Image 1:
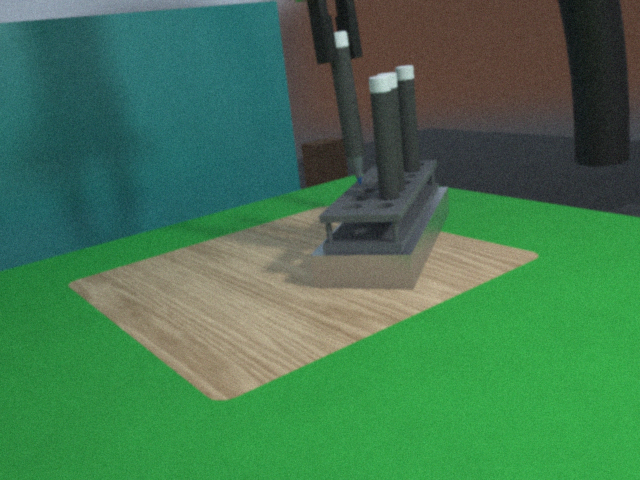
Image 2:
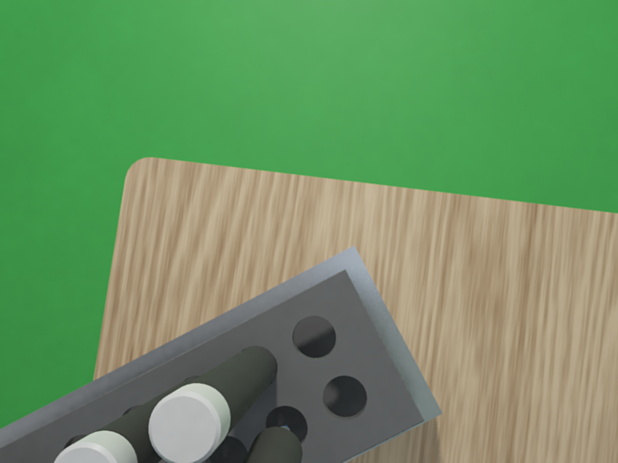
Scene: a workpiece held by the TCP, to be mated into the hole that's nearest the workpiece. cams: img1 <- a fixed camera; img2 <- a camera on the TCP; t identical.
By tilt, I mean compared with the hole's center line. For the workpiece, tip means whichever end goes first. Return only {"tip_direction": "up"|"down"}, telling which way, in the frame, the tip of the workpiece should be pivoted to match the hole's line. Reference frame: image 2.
{"tip_direction": "down"}
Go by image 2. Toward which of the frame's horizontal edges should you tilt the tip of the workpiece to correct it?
Toward the bottom edge
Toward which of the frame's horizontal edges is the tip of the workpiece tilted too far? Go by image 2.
Toward the top edge
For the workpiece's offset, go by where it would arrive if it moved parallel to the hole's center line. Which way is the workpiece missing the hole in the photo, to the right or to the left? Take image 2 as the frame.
It's missing it to the right.
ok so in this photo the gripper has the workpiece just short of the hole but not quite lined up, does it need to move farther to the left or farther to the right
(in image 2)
farther to the left
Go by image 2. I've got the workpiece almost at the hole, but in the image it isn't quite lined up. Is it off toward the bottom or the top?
top
